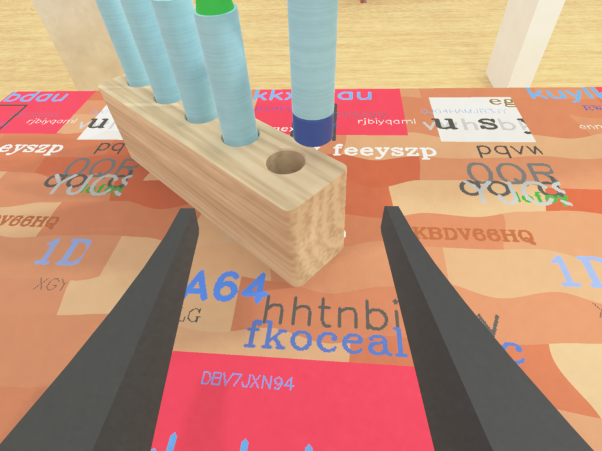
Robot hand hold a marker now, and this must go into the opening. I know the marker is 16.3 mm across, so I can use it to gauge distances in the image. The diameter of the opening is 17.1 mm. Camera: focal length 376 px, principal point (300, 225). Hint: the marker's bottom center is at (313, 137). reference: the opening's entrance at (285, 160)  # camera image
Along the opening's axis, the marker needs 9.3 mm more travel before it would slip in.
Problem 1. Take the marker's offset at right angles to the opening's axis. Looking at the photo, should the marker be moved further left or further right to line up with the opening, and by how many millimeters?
Further left, 12 mm
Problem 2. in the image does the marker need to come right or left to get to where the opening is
left
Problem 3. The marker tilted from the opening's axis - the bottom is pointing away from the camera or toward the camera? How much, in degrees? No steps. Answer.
Toward, 1 deg
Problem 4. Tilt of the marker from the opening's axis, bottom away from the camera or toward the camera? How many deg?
Toward, 1 deg
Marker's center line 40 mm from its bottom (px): (312, 34)
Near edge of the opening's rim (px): (285, 173)
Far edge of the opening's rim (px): (285, 149)
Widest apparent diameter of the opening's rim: 40 px
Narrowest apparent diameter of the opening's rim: 24 px
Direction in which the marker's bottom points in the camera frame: [0.03, 0.70, 0.71]
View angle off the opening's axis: 53 deg
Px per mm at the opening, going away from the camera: 1.4
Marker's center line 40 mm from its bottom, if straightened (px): (309, 36)
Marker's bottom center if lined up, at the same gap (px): (283, 142)
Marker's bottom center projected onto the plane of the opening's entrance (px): (313, 155)
